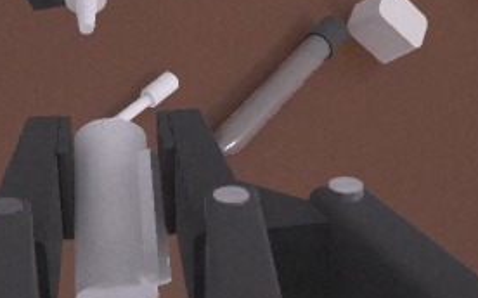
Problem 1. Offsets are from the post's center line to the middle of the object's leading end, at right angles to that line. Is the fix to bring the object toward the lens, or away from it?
Toward the lens, 2.2 mm.

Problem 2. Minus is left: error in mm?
3.7 mm

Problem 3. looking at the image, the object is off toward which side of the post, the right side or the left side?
the right side
